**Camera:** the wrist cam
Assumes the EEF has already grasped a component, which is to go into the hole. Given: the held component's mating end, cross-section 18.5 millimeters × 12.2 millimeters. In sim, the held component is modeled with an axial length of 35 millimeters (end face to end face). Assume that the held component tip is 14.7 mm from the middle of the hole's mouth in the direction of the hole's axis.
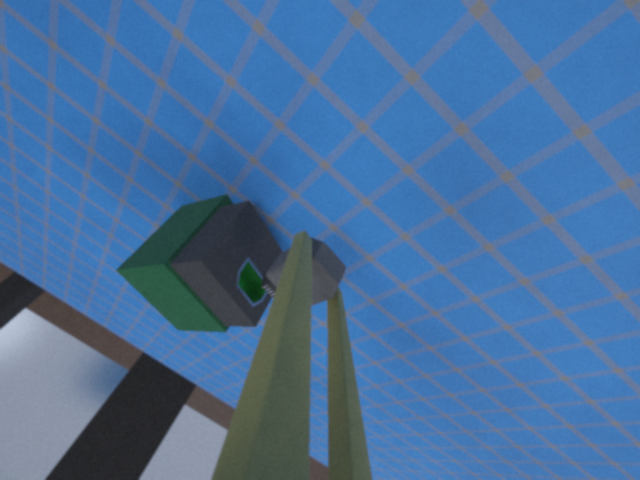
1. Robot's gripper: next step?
Tilt the component's rear end 14° down in the image and 13° away from the camera, pivoting on its tip. Twist it 5° counterclockwise, as seen from its rear end. Shift the component 2.0 mm up in the image and 0.7 mm towards the camera. Then slide it straight in.
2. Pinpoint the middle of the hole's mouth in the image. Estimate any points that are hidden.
(252, 284)
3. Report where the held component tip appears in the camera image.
(277, 287)
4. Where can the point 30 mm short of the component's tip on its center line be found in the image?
(322, 265)
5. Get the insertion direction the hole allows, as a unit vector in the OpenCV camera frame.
[-0.84, 0.11, 0.52]
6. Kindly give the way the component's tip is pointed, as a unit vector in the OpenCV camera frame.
[-0.66, 0.36, 0.65]
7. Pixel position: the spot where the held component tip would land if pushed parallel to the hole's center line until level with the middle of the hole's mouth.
(253, 288)
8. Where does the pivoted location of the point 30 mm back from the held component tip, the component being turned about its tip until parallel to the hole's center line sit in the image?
(336, 284)
